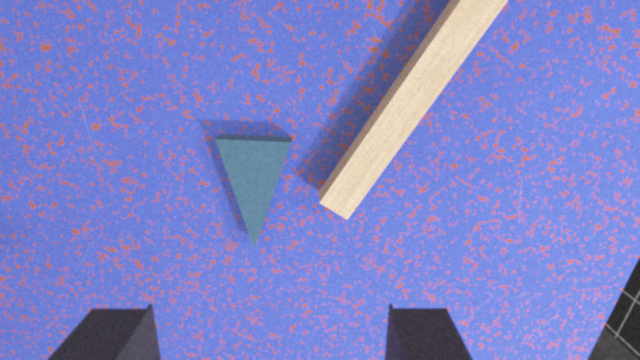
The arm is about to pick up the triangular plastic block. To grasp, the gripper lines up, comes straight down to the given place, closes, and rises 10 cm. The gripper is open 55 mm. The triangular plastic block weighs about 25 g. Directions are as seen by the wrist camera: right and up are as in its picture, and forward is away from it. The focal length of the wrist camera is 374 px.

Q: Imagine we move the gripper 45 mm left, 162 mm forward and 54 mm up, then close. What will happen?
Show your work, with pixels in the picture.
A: Open fingertips: [195, 155] and [277, 155]
Their height above the table: 2 mm
Way in: a finger hits the triangular plastic block at [275, 146].
Answer: A finger hits the triangular plastic block on the way in.

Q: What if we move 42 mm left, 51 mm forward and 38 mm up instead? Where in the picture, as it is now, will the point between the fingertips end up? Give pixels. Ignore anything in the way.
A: [178, 180]

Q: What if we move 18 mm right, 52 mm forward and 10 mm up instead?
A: [337, 252]
